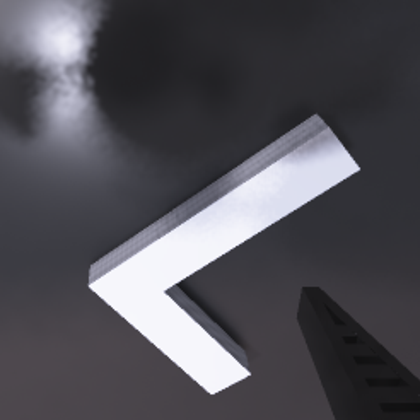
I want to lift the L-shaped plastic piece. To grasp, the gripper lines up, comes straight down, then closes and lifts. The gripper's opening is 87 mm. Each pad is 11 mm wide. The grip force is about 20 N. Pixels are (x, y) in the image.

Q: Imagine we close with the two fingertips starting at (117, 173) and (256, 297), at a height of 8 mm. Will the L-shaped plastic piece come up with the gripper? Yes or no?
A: Yes
